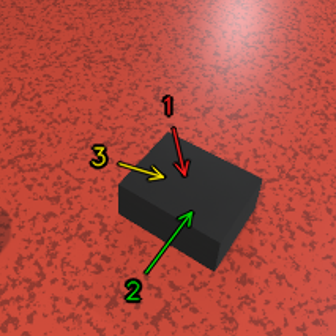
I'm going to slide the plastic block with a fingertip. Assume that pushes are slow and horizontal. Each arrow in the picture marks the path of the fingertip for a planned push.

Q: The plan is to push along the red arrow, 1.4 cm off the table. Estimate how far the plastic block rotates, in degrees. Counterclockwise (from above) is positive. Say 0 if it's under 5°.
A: 17
